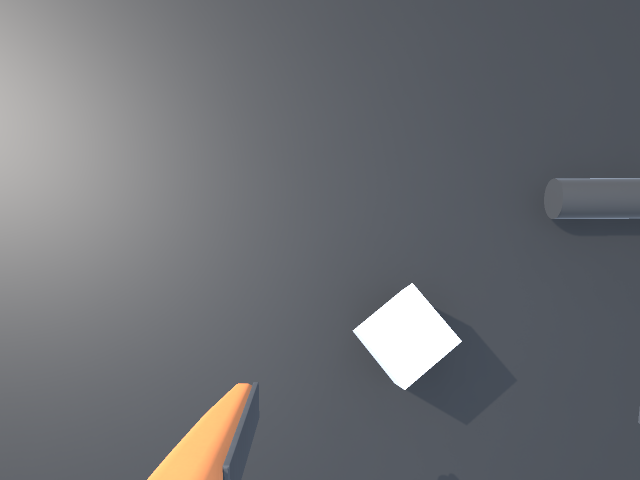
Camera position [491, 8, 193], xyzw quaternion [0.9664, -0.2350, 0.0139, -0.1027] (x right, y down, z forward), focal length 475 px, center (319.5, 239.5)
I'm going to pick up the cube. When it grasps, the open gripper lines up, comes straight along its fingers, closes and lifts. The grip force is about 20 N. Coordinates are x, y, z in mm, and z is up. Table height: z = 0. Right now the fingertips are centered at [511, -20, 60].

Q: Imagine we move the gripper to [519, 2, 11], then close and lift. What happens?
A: It's held firmly, and lifts cleanly.

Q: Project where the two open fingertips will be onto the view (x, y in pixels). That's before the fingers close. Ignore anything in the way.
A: [271, 320] and [538, 322]

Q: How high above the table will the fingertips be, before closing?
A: 11 mm
